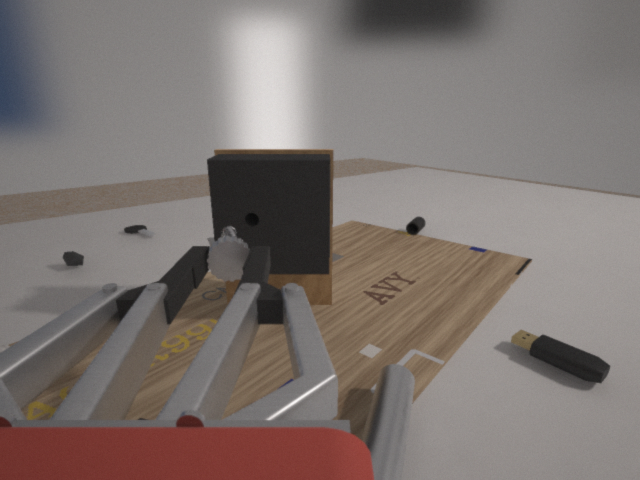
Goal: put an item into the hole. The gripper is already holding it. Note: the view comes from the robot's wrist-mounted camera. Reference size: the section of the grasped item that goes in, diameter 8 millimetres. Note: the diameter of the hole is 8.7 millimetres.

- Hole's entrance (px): [252, 219]
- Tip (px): [228, 232]
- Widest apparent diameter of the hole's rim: 15 px
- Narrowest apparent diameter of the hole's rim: 14 px
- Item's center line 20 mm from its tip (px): [229, 244]
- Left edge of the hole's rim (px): [244, 219]
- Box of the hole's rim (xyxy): [244, 212, 259, 226]
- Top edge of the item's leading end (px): [228, 226]
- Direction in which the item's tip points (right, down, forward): [-0.23, -0.30, 0.92]
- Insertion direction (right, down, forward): [0.00, -0.32, 0.95]
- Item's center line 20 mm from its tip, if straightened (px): [219, 245]
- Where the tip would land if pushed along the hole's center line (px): [238, 219]

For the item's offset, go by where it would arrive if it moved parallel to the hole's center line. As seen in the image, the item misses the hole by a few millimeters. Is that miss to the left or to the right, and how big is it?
To the left, 8.0 mm

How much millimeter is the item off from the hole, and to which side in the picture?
8.0 mm to the left

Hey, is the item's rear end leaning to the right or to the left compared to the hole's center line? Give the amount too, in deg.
13 deg right

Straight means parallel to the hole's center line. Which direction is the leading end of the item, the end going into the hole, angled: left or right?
left

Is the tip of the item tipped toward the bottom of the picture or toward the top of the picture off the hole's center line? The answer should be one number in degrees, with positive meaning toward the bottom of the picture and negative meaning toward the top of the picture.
1

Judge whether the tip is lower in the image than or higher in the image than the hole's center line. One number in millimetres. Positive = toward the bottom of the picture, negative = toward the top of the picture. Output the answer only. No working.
-0.3
